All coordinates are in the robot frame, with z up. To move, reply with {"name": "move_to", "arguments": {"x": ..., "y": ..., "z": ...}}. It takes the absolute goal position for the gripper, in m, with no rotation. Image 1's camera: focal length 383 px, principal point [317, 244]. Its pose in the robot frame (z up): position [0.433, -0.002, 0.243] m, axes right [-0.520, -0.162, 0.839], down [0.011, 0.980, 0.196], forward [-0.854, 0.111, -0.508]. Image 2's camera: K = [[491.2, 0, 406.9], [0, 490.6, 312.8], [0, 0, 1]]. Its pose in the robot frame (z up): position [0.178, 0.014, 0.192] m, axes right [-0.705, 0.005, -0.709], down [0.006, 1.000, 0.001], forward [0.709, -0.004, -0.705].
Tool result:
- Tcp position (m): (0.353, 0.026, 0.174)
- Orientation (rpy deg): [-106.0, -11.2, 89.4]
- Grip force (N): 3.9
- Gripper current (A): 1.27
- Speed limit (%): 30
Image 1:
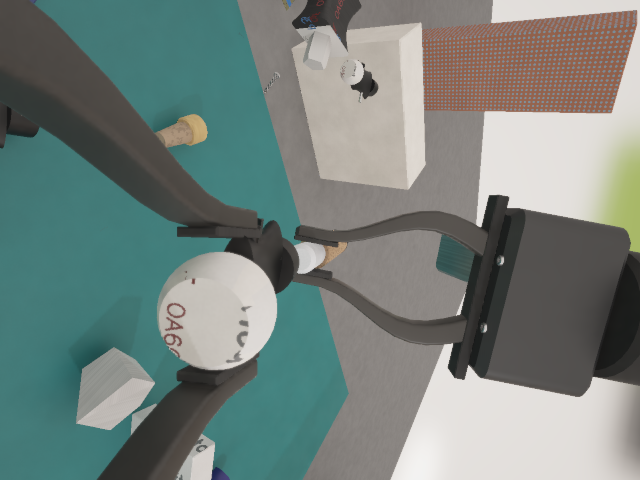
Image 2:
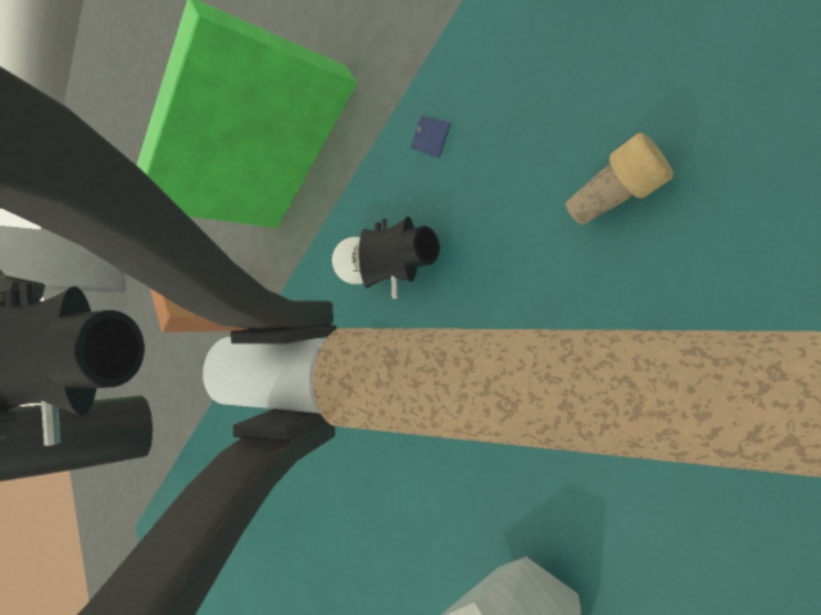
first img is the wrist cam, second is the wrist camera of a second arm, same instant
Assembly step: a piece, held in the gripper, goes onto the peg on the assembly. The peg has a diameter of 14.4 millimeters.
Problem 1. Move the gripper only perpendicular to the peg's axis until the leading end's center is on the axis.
{"name": "move_to", "arguments": {"x": 0.352, "y": 0.030, "z": 0.175}}
